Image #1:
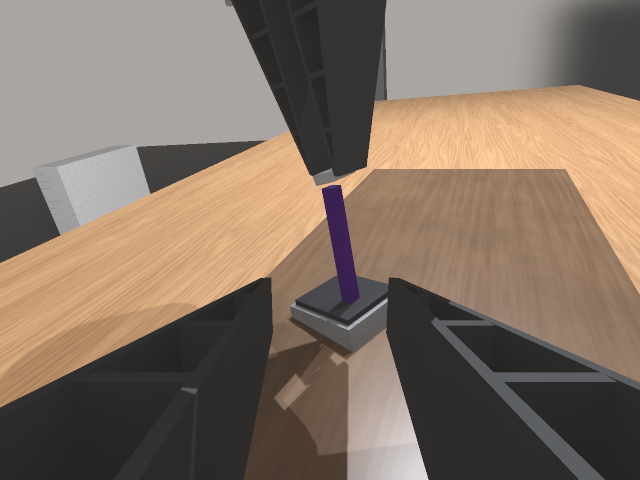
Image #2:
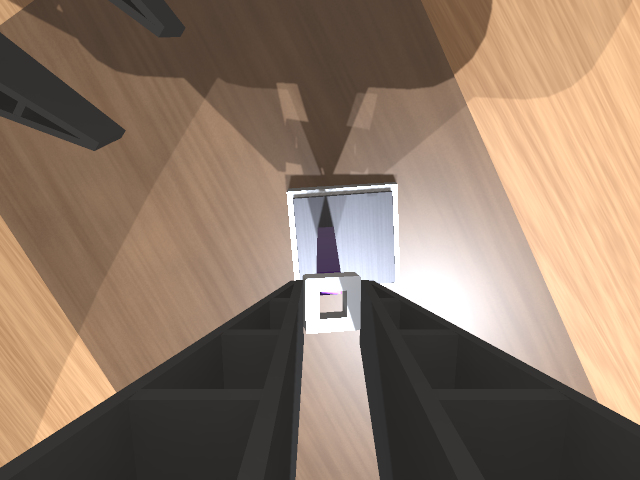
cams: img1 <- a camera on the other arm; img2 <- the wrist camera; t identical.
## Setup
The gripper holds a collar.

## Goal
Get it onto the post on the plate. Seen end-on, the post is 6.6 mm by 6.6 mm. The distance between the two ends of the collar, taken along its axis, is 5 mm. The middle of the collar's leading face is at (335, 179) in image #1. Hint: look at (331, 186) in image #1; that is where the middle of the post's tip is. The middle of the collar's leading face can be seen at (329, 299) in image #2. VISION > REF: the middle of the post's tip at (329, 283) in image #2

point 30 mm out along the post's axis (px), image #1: (319, 120)
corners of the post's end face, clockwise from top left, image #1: (321, 188), (331, 184), (341, 185), (331, 189)
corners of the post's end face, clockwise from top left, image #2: (316, 272), (340, 270), (342, 293), (318, 295)
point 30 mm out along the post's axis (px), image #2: (332, 331)
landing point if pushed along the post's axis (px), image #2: (329, 295)
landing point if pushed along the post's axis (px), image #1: (336, 185)

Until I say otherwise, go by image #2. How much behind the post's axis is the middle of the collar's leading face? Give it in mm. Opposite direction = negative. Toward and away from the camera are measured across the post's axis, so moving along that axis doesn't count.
3.5

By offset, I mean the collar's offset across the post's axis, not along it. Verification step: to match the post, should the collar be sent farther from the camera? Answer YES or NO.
NO

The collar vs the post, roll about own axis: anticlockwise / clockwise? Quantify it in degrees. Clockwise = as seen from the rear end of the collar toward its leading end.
clockwise, 4 degrees

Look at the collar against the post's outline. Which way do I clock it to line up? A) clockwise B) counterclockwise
B

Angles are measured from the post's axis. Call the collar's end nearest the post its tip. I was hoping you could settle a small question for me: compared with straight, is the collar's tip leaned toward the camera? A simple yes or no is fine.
No

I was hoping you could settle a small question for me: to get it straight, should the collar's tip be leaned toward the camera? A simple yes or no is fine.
Yes

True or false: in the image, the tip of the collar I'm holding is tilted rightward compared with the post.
False

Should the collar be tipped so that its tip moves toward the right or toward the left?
Its tip should move toward the right.
